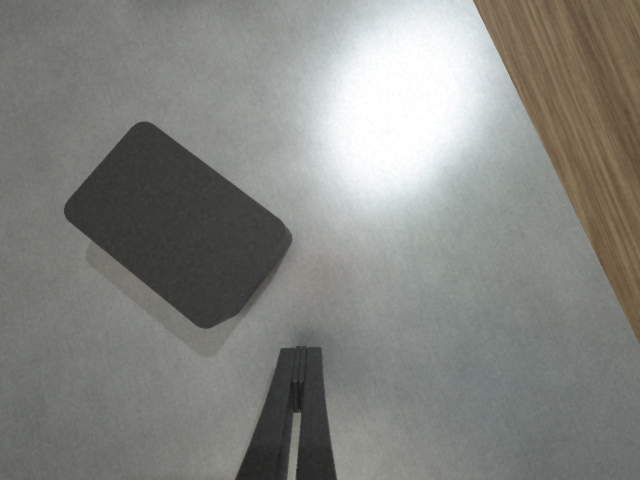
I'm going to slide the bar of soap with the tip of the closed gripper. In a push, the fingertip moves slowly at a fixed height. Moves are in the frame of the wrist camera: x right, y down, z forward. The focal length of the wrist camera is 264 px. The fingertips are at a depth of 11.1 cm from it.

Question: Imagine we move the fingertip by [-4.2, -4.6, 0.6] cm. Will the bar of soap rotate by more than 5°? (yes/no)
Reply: no

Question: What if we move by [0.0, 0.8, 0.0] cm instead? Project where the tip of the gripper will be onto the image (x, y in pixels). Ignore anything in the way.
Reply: [302, 379]
